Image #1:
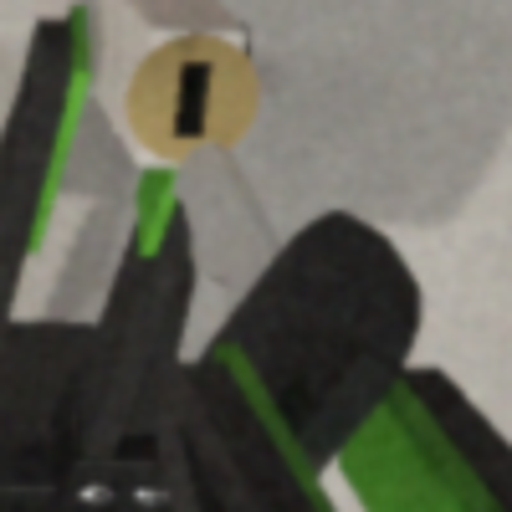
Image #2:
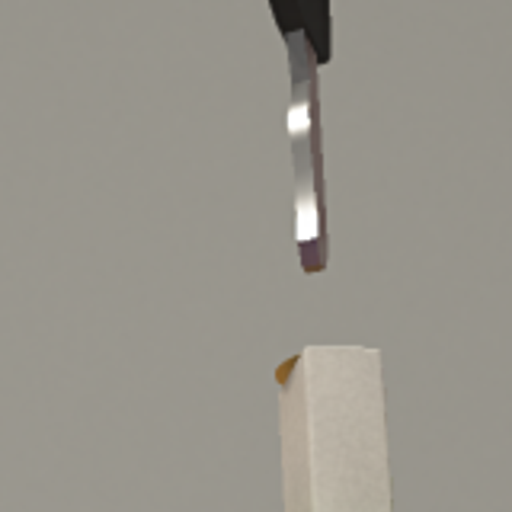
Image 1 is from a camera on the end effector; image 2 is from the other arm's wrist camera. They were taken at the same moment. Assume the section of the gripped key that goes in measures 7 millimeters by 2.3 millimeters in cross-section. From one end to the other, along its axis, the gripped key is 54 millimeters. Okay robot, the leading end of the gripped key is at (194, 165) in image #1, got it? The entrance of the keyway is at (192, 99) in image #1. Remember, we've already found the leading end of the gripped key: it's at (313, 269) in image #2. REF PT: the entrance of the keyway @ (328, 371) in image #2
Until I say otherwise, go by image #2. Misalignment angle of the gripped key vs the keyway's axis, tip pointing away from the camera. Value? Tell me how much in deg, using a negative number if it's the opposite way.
4

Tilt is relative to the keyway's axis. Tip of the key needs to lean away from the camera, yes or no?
No

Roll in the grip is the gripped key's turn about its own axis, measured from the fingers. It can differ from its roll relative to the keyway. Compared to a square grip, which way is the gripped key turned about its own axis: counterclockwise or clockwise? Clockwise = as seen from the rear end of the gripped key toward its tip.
clockwise

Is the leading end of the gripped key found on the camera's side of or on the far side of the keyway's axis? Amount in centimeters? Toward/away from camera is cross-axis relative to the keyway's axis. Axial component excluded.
0.3 cm to the camera's side

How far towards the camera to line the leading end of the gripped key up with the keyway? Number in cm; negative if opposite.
-0.3

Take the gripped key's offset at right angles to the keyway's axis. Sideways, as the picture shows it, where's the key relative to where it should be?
Too far left

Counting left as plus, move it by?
-1 mm

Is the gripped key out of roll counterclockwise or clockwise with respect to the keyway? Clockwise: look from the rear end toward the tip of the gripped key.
clockwise

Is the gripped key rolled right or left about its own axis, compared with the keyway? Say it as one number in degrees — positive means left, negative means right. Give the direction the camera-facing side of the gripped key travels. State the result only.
28
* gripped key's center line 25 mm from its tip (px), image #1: (245, 272)
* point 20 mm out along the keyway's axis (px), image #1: (236, 156)
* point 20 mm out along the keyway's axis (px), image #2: (319, 229)
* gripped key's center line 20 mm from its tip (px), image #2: (305, 124)
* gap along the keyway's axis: 1.3 cm
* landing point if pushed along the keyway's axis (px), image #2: (318, 360)
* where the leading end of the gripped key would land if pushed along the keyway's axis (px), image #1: (169, 129)

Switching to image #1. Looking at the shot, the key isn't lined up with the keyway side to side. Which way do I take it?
Right

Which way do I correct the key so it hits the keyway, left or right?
right
